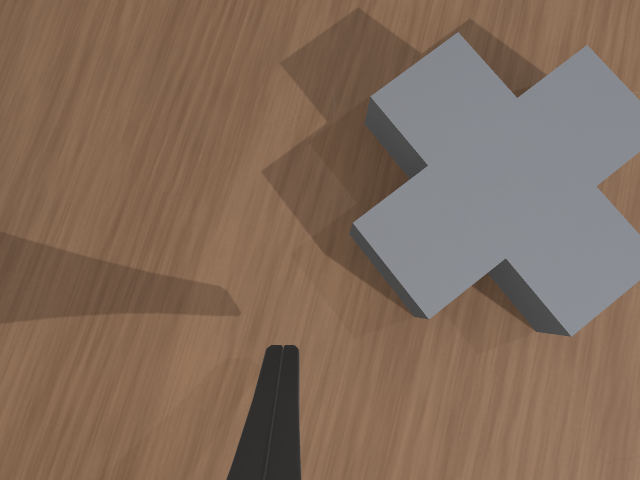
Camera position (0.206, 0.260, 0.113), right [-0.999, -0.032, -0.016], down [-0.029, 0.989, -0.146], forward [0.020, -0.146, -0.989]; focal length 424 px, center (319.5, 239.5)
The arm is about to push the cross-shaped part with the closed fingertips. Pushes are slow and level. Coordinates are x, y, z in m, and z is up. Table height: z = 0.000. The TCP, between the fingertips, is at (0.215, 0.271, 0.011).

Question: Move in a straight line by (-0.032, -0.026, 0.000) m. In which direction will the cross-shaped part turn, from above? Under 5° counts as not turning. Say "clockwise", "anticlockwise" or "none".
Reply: none

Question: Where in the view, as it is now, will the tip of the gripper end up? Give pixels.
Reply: (419, 244)

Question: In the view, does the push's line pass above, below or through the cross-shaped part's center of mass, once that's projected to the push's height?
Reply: Through it
